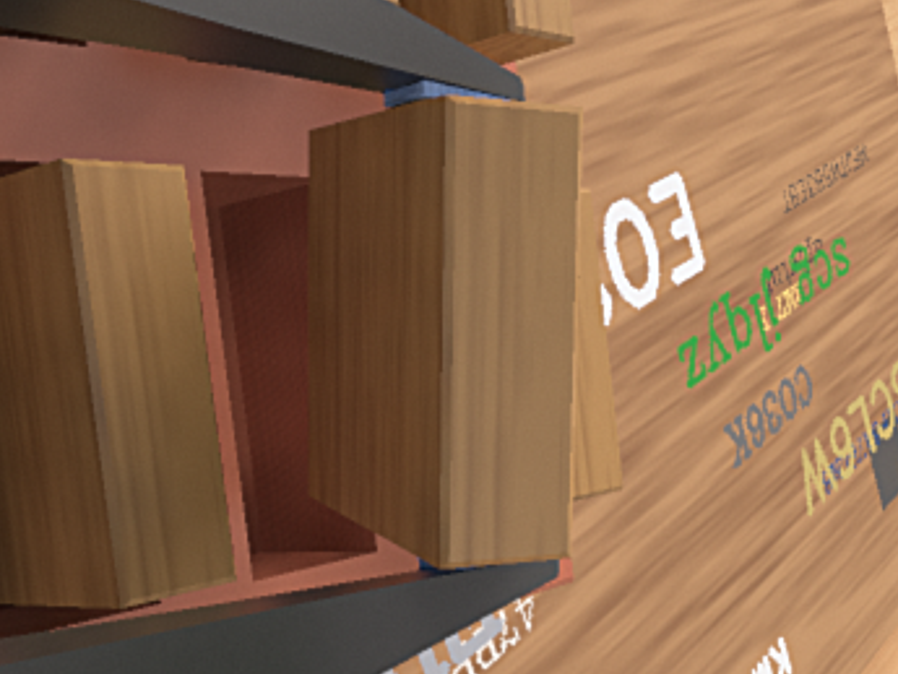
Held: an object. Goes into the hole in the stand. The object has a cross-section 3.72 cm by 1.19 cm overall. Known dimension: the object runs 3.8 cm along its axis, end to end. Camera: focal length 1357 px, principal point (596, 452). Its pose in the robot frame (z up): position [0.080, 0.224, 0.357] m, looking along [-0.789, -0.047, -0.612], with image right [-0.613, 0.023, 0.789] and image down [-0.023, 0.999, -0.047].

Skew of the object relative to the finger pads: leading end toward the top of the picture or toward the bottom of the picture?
up
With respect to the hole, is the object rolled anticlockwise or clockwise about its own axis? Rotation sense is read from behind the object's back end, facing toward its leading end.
clockwise
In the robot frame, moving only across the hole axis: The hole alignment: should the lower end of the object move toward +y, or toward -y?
+y
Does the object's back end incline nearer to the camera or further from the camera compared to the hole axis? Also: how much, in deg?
nearer, 25°
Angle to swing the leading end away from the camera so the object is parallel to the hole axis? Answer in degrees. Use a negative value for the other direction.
-25
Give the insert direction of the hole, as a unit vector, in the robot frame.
[0.00, 0.00, -1.00]
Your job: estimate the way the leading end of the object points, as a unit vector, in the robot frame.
[-0.40, -0.18, -0.90]
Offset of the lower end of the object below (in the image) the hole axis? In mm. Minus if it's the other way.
-4.9
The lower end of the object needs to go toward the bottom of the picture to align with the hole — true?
yes
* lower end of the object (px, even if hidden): (362, 316)
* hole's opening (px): (293, 372)
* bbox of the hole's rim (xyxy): [200, 170, 377, 581]
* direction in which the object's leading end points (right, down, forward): [-0.47, -0.13, 0.87]
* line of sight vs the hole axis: 40°
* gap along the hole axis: 11.9 mm
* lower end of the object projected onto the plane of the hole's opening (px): (288, 328)
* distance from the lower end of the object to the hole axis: 4.9 mm
